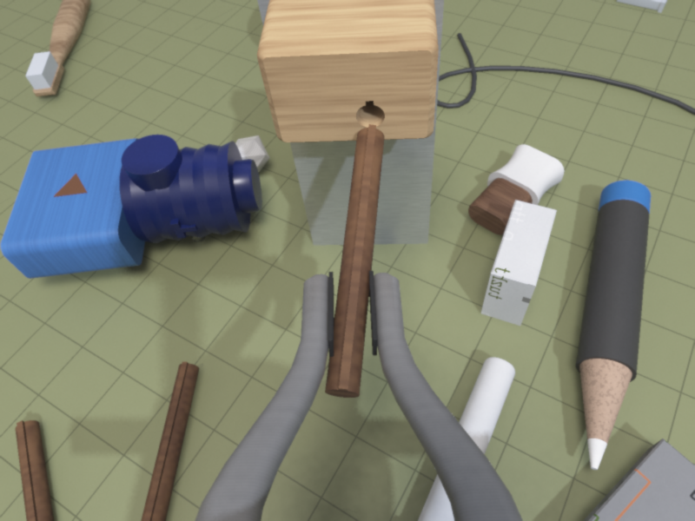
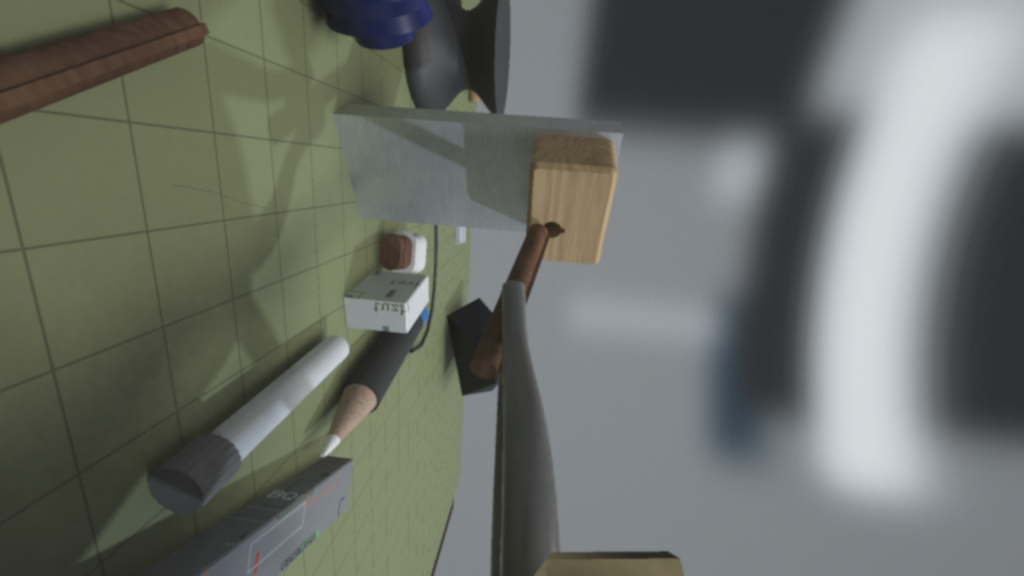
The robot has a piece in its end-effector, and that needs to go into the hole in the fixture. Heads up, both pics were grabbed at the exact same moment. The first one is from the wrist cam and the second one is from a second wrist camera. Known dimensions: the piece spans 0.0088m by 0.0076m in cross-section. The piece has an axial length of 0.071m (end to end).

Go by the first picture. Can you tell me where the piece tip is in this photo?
[370, 136]

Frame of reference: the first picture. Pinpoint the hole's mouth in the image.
[370, 116]

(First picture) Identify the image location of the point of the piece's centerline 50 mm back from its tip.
[351, 305]

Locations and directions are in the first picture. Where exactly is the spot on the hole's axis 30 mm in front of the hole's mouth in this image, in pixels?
[367, 200]

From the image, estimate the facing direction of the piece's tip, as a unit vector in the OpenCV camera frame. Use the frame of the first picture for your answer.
[0.10, -0.90, 0.43]

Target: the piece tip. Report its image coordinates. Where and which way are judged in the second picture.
[538, 231]

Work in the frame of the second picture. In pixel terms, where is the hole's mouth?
[551, 229]

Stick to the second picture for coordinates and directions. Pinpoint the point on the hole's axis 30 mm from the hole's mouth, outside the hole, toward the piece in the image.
[548, 281]

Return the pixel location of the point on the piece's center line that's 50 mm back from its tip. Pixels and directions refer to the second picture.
[504, 316]

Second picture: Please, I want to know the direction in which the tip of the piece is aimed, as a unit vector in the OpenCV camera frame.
[0.25, -0.61, 0.75]

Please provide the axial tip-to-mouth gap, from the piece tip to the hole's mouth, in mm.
2.2 mm

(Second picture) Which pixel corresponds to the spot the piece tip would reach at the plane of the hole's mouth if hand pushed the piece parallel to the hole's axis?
[538, 228]

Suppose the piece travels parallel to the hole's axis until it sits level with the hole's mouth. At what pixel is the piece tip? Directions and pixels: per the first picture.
[370, 131]

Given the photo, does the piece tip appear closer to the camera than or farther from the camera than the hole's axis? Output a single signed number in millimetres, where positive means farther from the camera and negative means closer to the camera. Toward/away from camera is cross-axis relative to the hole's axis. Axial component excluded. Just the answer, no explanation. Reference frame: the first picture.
5.2

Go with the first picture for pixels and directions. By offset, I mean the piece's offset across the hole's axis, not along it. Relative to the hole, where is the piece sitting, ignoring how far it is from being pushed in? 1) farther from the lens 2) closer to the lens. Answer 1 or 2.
1

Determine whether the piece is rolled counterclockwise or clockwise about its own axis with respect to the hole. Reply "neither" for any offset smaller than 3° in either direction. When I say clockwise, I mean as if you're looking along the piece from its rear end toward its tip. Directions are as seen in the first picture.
Clockwise

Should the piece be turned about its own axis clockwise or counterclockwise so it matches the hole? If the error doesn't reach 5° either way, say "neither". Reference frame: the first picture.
Counterclockwise

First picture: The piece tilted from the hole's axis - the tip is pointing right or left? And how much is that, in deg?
Right, 4°

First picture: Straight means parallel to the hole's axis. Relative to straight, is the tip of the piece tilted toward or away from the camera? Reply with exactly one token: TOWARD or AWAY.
TOWARD

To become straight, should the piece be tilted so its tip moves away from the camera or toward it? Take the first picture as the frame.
It should be tilted so its tip moves away from the camera.
